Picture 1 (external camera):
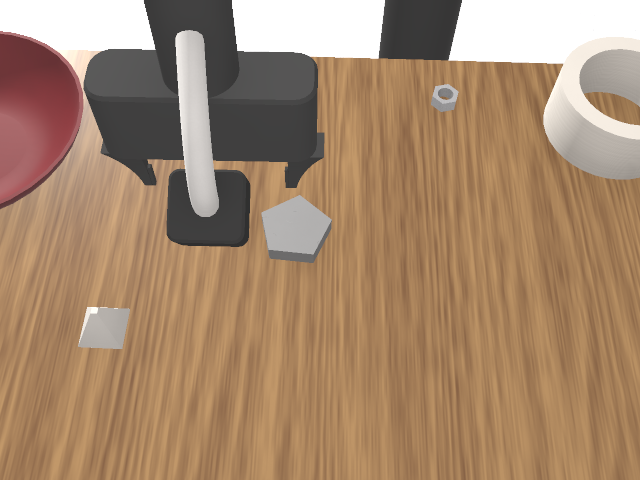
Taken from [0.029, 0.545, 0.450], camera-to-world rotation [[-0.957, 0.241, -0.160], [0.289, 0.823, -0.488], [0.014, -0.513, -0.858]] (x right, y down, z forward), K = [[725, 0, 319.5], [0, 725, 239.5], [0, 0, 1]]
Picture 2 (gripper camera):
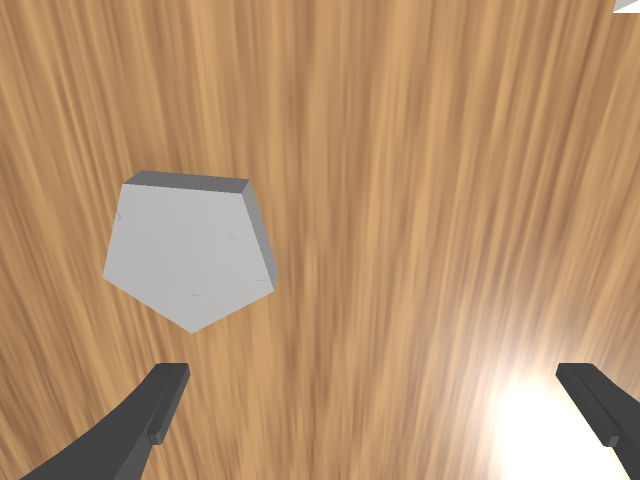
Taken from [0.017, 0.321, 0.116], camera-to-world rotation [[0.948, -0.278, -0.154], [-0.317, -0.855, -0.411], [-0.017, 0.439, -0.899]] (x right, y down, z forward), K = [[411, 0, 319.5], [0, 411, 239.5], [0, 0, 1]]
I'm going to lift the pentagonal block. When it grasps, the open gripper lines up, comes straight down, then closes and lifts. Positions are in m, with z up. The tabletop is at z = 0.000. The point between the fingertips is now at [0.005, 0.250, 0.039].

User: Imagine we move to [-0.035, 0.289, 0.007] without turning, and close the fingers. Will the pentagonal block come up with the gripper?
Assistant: Yes

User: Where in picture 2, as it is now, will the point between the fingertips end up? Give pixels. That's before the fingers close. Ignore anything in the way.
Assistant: [189, 219]
